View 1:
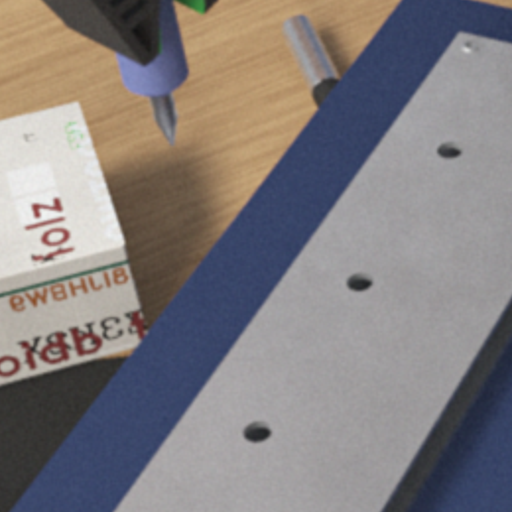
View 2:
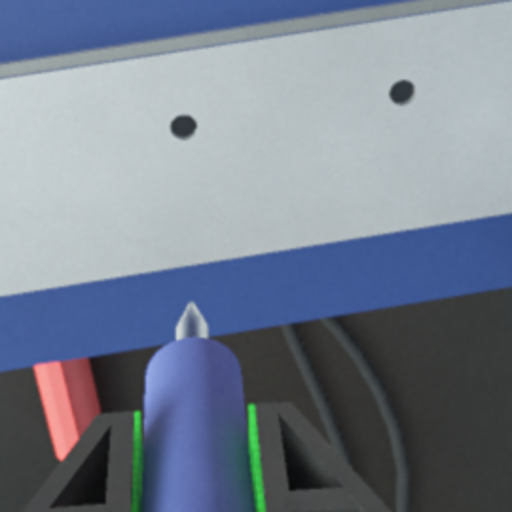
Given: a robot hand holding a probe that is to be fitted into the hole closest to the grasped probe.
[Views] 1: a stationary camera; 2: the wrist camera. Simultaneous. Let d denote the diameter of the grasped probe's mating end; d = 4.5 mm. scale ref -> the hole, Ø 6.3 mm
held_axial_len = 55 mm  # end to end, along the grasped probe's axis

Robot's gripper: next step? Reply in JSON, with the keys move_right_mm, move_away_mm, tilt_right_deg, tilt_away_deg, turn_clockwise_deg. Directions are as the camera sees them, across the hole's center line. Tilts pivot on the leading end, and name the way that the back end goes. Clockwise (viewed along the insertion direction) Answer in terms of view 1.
{"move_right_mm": 3.5, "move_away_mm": -4.0, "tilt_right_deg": 0, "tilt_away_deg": 0, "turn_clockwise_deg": 0}
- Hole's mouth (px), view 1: (257, 431)
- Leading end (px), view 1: (172, 144)
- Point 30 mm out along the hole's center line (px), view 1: (235, 335)
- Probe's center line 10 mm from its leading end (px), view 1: (162, 104)
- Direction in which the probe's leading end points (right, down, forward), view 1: [0.01, 0.67, 0.74]
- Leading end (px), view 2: (191, 304)
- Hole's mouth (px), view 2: (183, 127)
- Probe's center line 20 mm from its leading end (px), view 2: (194, 392)
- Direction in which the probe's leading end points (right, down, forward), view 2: [-0.09, -0.34, 0.94]
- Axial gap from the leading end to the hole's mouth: 79 mm
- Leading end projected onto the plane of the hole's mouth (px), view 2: (184, 105)
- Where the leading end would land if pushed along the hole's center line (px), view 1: (238, 422)
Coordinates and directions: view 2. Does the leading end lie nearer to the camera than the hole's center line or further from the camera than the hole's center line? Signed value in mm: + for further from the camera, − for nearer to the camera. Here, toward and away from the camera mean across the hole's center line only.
-5
